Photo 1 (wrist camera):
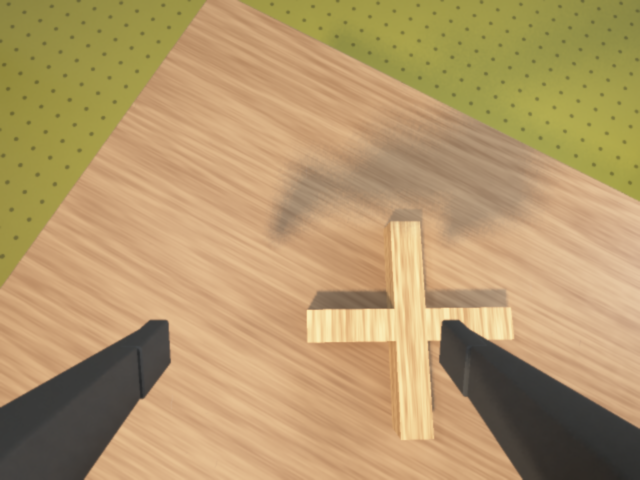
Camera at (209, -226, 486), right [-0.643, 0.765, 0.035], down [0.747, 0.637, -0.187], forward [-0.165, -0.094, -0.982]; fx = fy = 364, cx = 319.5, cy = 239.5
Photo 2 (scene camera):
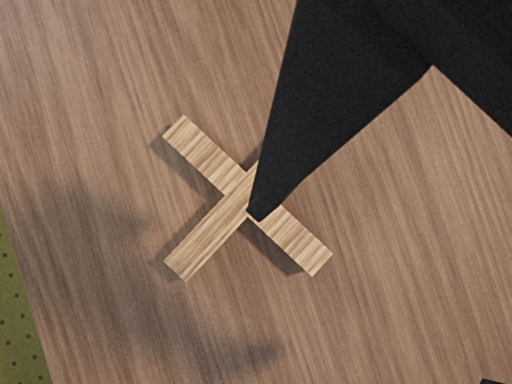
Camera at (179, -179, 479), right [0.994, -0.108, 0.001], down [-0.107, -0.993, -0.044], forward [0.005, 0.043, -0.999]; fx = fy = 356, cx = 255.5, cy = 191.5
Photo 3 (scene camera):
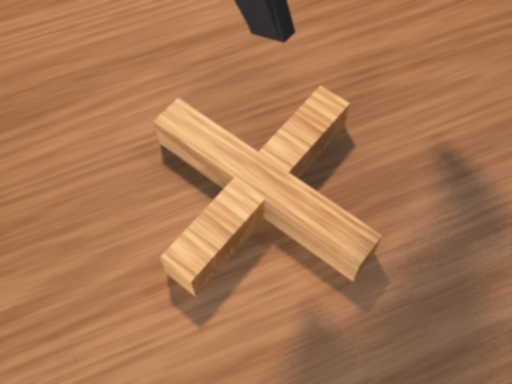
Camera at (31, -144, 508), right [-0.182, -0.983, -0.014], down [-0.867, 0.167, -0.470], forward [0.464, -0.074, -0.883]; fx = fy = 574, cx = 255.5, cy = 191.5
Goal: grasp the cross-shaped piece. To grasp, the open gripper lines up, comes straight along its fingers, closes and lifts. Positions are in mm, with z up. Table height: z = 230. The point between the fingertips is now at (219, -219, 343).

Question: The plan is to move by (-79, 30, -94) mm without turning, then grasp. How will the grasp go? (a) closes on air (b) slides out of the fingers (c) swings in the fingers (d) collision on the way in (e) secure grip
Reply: e

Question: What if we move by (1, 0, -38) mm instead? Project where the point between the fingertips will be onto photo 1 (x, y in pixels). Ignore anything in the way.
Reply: (305, 336)

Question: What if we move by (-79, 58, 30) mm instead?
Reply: (605, 275)

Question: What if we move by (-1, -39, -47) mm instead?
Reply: (250, 280)

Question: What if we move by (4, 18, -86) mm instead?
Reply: (326, 354)
